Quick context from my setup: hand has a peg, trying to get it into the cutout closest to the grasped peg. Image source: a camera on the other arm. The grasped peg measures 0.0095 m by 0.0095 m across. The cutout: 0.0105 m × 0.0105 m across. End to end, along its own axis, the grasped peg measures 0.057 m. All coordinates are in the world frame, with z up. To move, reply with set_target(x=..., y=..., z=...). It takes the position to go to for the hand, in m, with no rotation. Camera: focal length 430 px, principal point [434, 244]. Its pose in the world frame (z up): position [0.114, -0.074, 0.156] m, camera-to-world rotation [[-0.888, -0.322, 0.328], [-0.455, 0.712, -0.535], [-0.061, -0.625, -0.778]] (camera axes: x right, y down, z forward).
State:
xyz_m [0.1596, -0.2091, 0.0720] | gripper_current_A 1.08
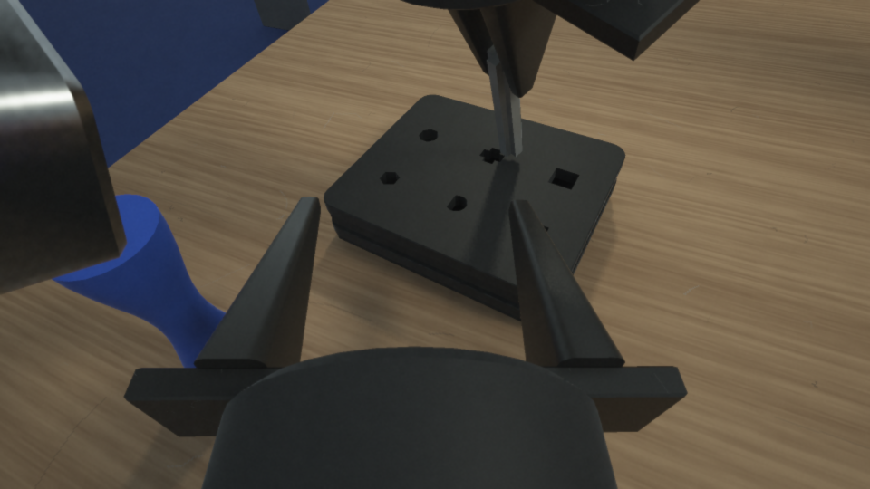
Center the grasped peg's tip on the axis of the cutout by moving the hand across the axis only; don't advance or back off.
set_target(x=0.1675, y=-0.2064, z=0.0720)

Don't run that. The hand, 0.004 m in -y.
set_target(x=0.1596, y=-0.2131, z=0.0720)
